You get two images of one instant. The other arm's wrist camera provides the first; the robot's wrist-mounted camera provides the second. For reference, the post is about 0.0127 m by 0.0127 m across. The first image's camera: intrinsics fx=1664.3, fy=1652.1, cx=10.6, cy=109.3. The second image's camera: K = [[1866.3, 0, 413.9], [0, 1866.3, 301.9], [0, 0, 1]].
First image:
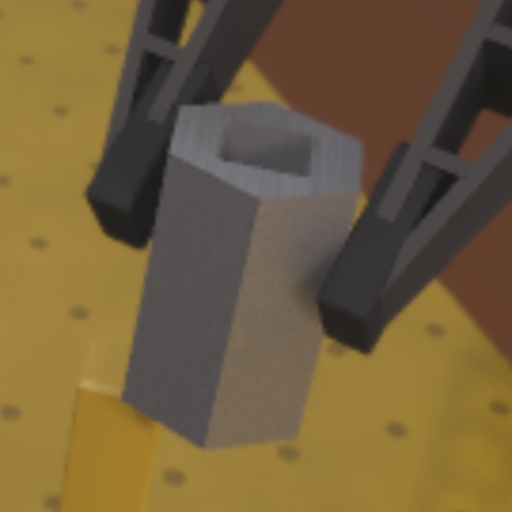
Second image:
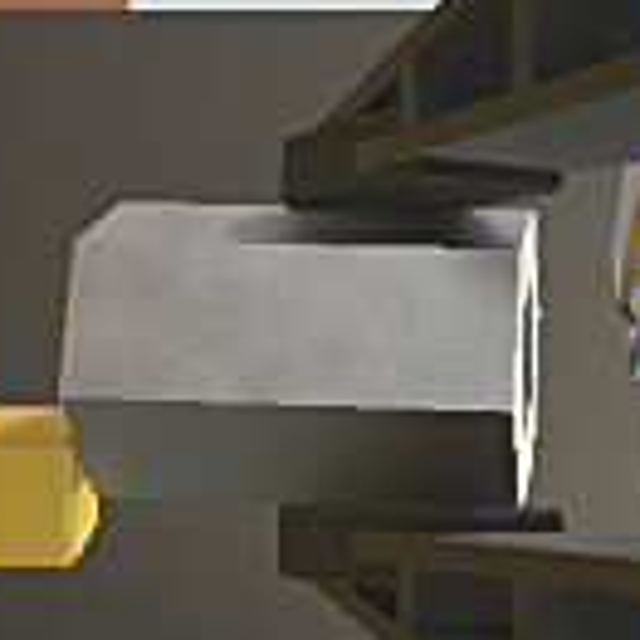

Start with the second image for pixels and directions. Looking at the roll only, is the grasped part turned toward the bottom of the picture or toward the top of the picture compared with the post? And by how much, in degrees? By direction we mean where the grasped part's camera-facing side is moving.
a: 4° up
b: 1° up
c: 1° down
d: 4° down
d
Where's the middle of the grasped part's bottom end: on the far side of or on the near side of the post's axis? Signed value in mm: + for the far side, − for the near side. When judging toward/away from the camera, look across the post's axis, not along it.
-0.9
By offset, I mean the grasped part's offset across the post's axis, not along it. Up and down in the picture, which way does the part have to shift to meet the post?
Down
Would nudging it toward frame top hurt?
Yes
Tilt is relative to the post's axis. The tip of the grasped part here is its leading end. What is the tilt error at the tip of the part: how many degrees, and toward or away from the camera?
7° away from the camera
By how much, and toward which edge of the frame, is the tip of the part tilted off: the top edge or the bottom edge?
2° toward the top edge
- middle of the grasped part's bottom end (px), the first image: (212, 391)
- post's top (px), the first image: (126, 364)
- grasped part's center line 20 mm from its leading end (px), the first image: (237, 279)
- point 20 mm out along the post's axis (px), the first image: (144, 263)
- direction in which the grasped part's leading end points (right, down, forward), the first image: [-0.12, 0.88, 0.46]
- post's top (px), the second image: (86, 486)
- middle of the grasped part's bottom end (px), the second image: (104, 346)
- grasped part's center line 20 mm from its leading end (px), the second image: (303, 352)
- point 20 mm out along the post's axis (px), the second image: (287, 487)
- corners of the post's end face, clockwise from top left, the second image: (94, 418), (98, 519), (77, 557), (72, 450)
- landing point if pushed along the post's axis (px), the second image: (86, 346)
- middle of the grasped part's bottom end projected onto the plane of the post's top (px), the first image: (210, 400)
